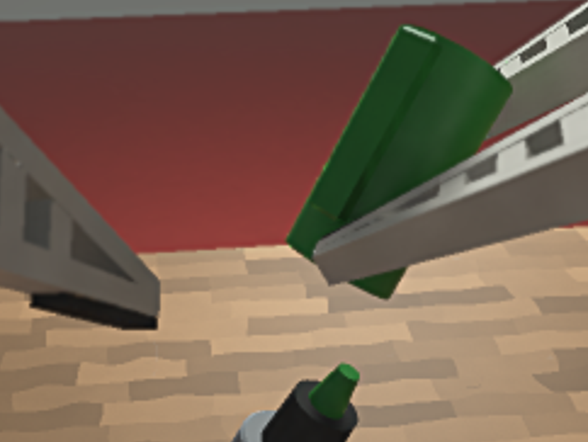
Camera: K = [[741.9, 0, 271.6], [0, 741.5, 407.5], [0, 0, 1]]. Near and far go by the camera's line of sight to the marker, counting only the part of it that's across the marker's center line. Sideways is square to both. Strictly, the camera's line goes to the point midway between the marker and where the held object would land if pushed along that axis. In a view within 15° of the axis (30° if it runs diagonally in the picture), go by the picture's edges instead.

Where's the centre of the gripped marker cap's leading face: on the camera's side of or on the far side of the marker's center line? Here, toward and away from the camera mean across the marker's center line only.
Far side
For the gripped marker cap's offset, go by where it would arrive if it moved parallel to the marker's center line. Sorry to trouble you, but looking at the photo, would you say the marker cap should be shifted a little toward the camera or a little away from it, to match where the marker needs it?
toward
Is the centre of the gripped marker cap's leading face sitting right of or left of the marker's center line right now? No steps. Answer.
Left
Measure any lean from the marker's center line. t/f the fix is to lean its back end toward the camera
true
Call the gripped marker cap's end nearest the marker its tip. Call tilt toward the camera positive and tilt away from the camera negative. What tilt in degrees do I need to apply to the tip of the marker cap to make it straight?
-17.0°
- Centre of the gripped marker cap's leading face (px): (336, 270)
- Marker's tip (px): (349, 371)
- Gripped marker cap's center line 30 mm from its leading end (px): (445, 77)
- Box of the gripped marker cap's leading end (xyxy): [284, 241, 388, 300]
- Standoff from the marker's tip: 11.2 mm
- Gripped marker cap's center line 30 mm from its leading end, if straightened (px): (453, 79)
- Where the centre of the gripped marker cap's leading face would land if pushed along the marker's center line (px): (301, 328)
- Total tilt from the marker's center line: 17.2°
